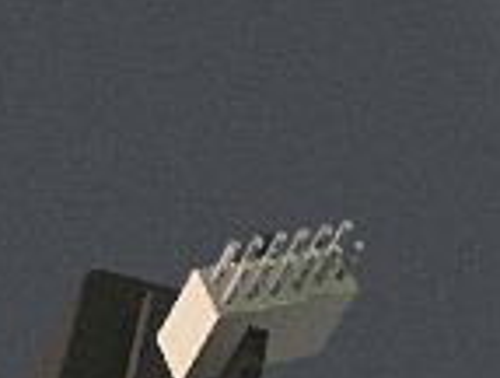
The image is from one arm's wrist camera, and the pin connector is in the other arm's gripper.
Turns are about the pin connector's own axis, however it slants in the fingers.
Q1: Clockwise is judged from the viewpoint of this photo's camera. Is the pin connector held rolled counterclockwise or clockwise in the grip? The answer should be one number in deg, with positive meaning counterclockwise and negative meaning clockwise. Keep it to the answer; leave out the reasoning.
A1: 31

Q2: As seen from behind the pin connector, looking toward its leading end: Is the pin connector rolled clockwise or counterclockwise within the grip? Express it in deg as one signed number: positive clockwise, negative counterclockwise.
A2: 31

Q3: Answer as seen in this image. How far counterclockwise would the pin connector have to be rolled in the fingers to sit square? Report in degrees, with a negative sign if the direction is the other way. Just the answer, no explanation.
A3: -31

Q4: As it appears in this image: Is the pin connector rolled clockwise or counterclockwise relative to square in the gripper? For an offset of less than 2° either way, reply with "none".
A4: Counterclockwise
